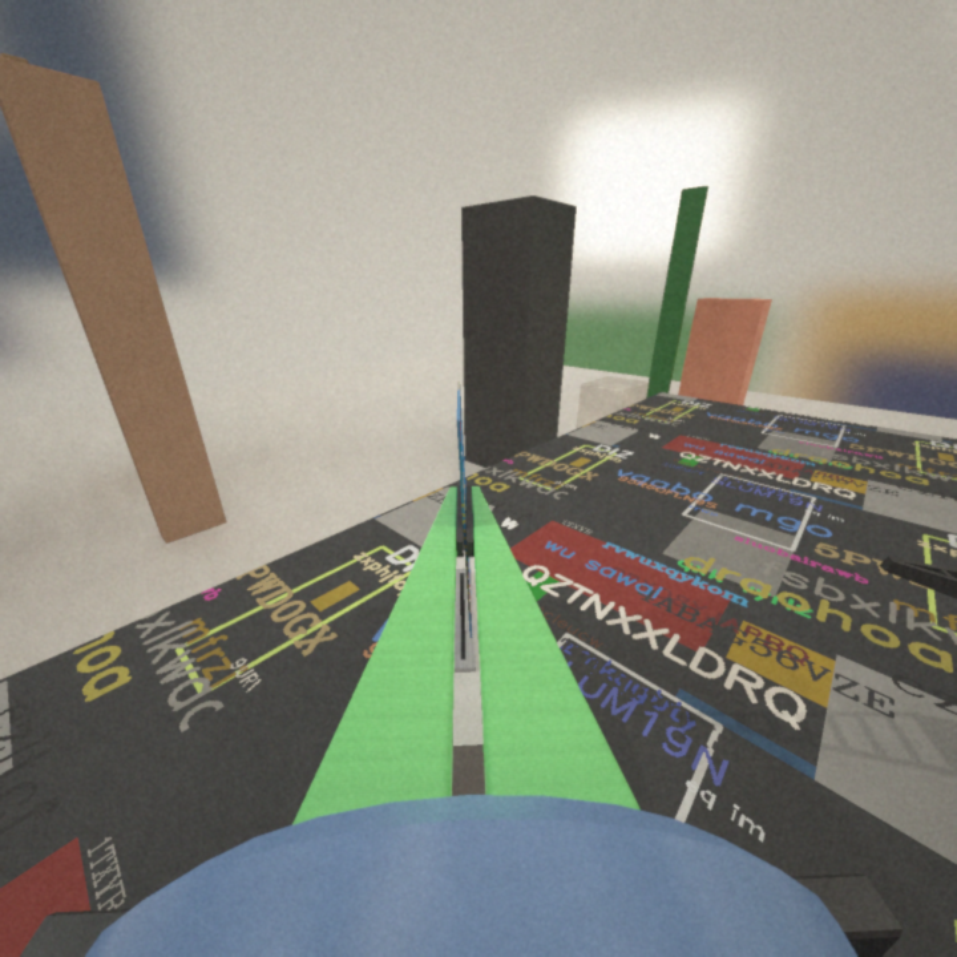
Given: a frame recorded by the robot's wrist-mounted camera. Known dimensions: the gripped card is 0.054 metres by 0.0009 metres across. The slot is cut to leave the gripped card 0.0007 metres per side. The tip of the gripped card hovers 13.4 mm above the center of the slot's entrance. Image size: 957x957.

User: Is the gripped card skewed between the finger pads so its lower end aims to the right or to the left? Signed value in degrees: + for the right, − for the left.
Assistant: 2.2
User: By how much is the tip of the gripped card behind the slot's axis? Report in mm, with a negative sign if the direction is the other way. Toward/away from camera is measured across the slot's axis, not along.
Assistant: -3
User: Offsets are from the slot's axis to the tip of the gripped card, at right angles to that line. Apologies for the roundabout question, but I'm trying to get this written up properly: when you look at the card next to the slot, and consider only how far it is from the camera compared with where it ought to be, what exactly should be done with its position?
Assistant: Move it farther from the camera
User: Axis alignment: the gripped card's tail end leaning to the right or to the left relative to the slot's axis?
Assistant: Left
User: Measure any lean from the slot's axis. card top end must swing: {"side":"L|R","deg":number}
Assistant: {"side":"R","deg":2.2}
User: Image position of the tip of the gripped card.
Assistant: [469, 591]
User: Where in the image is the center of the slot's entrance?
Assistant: [462, 610]
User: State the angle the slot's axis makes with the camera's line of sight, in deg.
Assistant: 47.7
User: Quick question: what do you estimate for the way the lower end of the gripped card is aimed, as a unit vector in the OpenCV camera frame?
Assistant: [0.04, 0.91, 0.42]
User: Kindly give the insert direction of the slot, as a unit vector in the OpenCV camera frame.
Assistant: [0.00, 0.91, 0.42]
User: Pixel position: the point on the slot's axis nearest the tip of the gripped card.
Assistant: [462, 587]
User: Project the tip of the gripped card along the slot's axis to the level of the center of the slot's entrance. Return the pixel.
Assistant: [470, 614]
